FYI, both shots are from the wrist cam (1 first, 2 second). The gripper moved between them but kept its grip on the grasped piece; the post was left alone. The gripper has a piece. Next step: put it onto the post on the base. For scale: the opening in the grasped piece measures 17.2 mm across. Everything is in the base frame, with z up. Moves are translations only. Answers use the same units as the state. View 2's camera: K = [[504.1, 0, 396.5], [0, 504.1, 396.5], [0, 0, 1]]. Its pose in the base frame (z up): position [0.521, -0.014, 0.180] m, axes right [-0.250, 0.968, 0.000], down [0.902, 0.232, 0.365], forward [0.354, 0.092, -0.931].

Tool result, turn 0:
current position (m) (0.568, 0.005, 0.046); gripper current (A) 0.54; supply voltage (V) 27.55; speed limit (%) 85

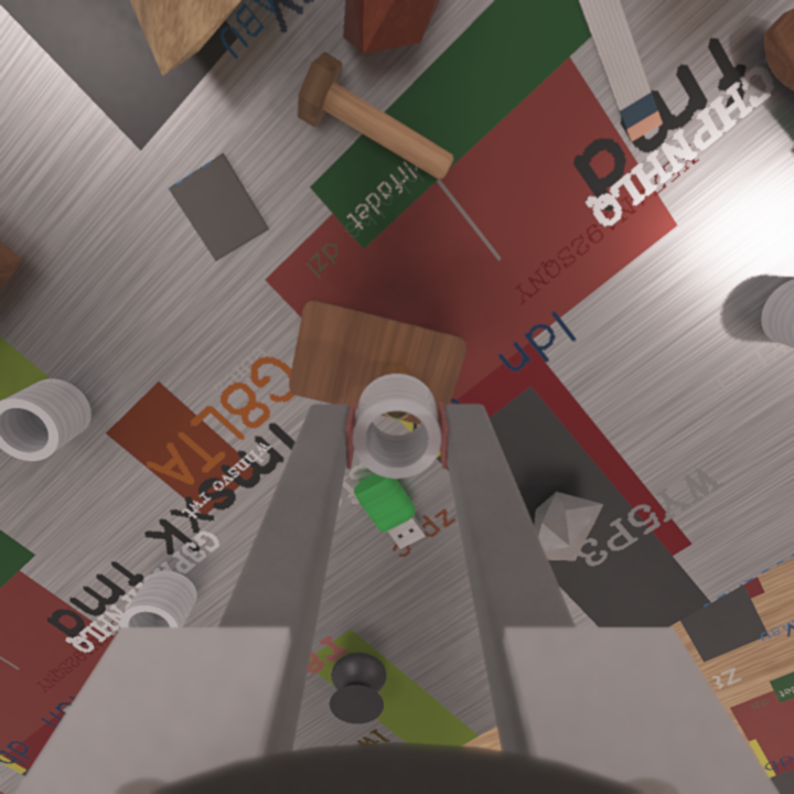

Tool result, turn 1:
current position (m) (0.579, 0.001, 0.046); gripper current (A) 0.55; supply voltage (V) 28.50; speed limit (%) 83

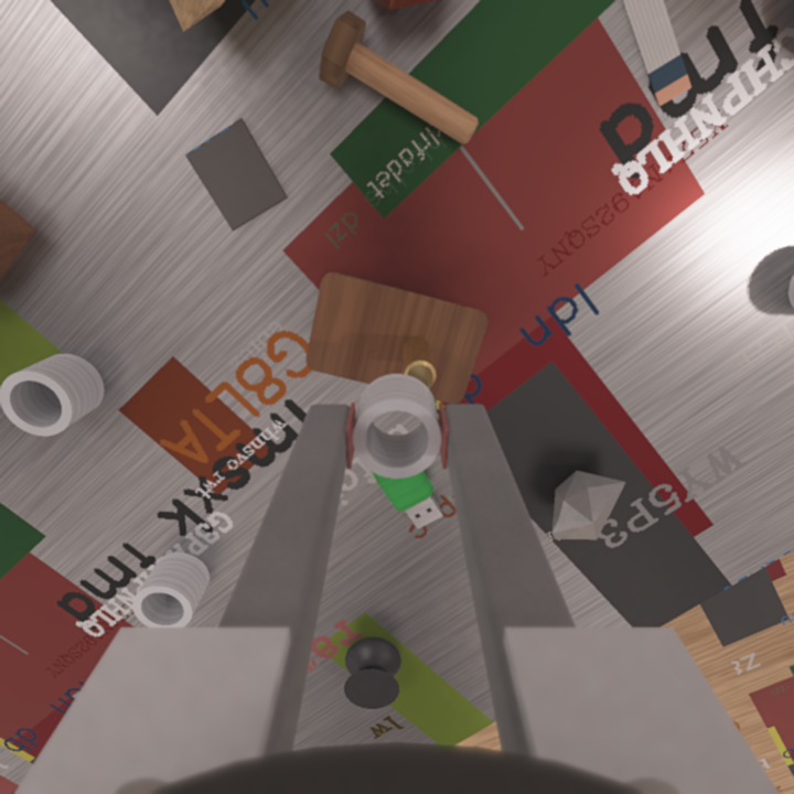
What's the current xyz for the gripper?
(0.579, 0.001, 0.046)
